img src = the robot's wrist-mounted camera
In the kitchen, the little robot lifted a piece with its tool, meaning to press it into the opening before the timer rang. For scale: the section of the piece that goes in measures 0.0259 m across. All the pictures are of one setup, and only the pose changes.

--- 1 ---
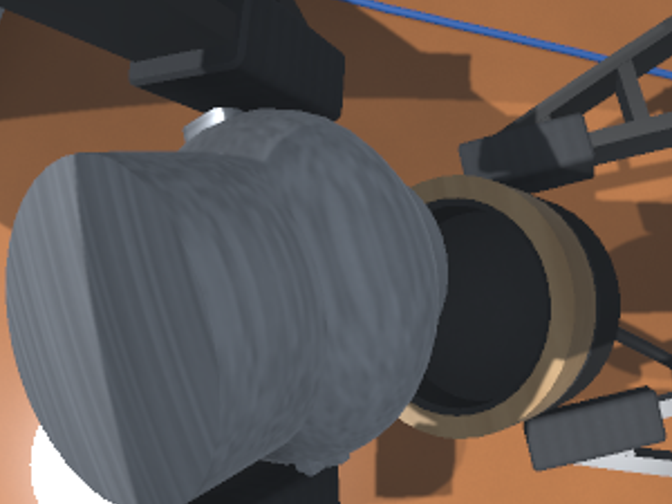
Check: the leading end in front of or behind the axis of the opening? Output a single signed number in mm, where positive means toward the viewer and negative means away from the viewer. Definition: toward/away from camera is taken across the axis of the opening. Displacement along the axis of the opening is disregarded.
-6.6
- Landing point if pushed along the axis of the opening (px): [410, 269]

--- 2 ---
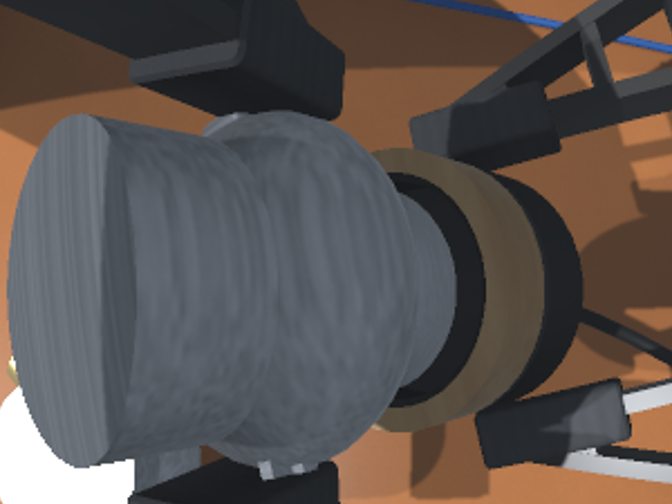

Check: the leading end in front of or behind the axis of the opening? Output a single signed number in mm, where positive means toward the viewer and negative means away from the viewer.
0.0
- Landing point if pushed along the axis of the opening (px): [384, 290]

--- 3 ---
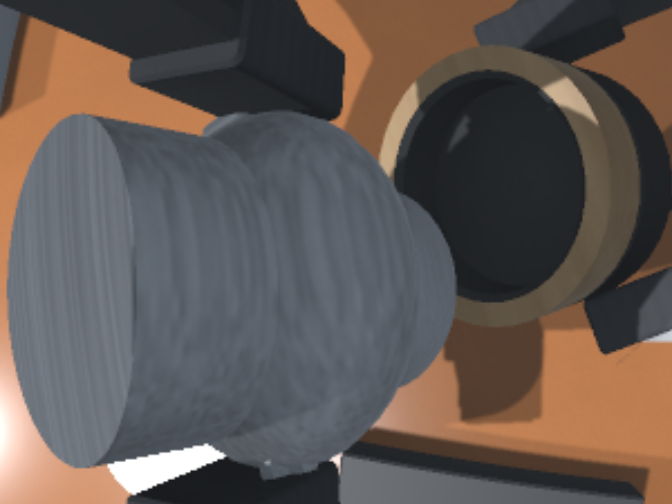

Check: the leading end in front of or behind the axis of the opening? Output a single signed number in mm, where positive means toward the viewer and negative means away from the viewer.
-10.6
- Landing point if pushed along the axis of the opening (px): [430, 278]

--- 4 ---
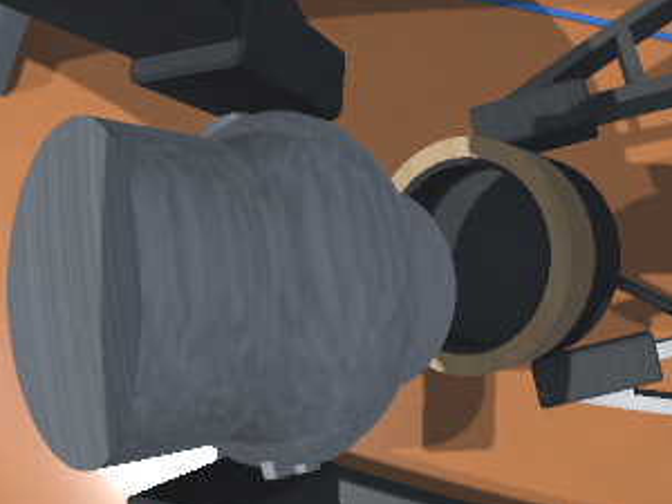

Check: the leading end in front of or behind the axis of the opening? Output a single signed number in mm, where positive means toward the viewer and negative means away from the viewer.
-0.1
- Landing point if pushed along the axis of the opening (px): [459, 283]

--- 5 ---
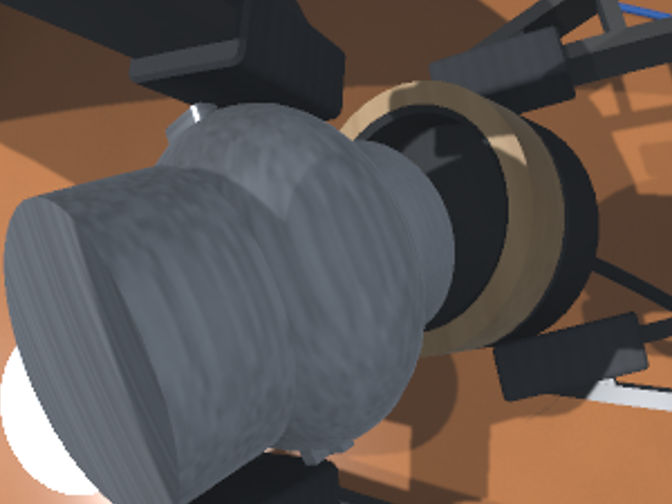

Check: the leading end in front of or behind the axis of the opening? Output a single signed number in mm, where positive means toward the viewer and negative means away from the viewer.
-1.2
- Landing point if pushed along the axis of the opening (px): [396, 241]

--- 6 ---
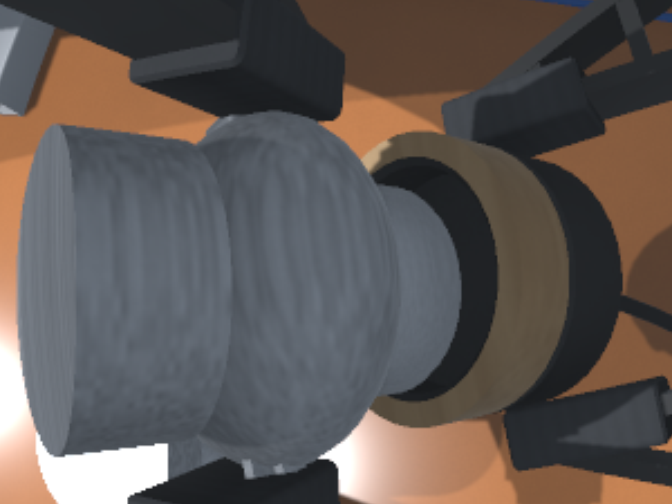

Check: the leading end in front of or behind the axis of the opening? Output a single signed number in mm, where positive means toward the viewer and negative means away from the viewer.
-1.5
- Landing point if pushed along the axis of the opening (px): [394, 290]

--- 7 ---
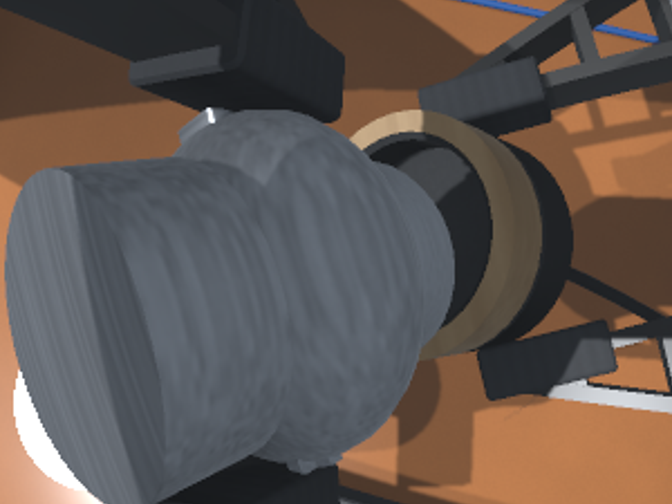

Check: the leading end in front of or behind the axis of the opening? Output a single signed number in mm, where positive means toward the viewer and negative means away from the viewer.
4.5
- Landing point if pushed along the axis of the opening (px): [422, 263]

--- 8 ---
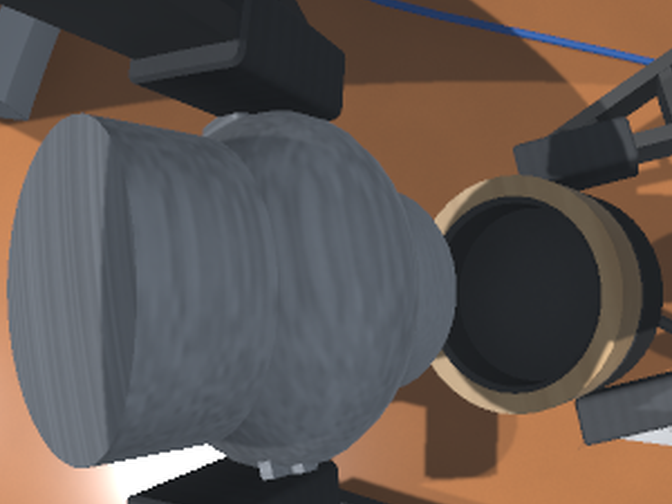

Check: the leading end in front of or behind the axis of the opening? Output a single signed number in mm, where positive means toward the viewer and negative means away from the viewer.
-6.1
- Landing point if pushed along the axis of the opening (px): [474, 289]
